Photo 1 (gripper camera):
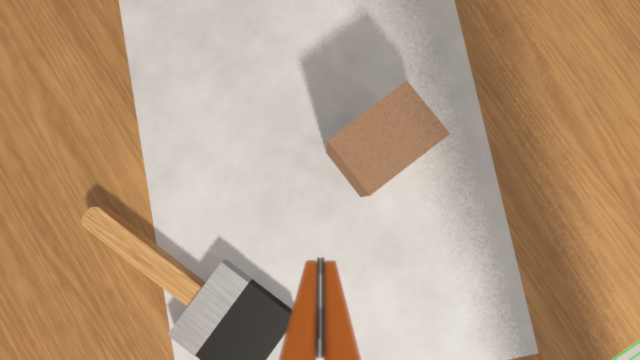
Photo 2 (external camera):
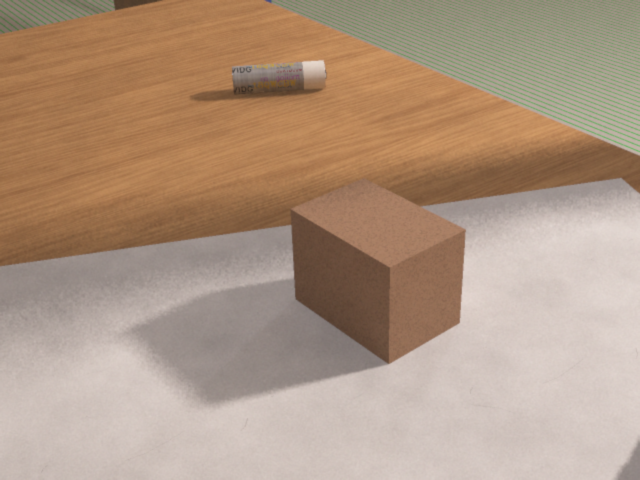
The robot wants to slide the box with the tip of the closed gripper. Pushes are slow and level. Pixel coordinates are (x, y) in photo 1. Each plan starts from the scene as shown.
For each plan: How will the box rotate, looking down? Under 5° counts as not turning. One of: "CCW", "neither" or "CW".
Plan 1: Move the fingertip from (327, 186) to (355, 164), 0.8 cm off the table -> neither
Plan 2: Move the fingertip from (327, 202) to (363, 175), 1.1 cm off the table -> CCW
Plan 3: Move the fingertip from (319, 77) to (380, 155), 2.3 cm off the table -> CCW
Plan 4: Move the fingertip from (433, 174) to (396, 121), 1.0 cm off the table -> CCW
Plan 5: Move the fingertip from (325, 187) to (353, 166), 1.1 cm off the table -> neither
